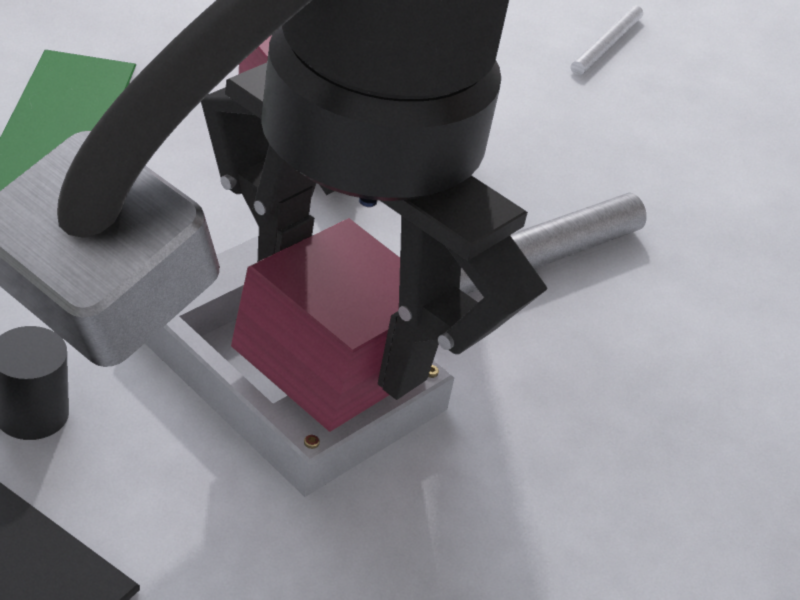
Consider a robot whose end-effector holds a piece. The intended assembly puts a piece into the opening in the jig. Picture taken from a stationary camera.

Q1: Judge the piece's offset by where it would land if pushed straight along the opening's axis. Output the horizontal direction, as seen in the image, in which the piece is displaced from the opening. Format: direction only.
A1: right
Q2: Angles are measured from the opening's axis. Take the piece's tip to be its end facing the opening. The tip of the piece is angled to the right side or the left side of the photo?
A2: It is angled to the left side.
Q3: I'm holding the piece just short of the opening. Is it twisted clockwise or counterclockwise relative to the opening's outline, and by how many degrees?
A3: Counterclockwise, 4 degrees.
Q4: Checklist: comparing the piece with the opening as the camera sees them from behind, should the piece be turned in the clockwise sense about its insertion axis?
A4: Yes
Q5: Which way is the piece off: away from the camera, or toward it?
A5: toward
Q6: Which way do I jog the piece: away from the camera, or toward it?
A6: away
